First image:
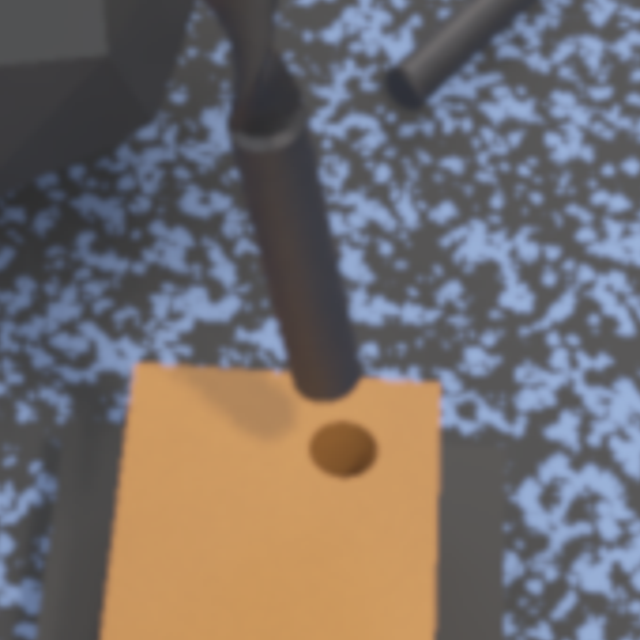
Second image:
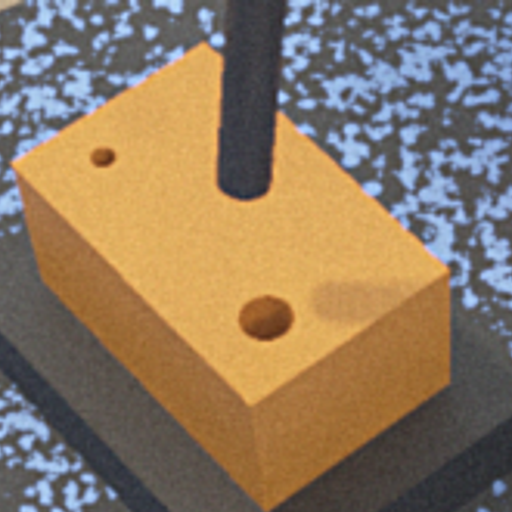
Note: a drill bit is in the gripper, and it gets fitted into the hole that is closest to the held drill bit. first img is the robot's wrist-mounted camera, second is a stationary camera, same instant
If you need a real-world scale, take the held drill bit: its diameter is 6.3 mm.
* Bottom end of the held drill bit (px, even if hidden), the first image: [327, 378]
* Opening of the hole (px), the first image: [343, 449]
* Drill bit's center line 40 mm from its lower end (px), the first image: [251, 54]
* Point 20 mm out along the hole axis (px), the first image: [356, 318]
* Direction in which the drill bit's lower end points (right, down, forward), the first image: [0.19, 0.53, 0.82]
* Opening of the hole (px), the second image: [266, 318]
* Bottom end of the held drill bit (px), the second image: [243, 186]
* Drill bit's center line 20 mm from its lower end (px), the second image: [253, 37]
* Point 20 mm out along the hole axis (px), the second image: [252, 204]
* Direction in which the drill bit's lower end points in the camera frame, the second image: [-0.12, 0.56, 0.82]
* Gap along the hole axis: 17.2 mm
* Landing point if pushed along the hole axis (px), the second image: [255, 284]
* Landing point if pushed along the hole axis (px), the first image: [318, 488]

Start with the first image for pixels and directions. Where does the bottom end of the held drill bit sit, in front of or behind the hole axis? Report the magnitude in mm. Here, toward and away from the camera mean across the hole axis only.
In front, 4.7 mm

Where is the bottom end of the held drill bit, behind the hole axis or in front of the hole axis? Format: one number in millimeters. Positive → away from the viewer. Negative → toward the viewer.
-4.7

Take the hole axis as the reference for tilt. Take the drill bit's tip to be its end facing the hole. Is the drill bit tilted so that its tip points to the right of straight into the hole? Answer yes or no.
yes

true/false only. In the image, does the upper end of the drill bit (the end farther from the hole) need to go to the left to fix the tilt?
false

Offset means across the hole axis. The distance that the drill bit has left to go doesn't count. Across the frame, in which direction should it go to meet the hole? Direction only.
right

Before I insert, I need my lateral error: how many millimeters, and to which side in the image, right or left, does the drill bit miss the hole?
2.0 mm, left

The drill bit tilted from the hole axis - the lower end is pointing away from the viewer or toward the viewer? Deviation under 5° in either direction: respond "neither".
neither

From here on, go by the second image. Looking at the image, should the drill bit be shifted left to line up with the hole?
No

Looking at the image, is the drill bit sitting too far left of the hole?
Yes
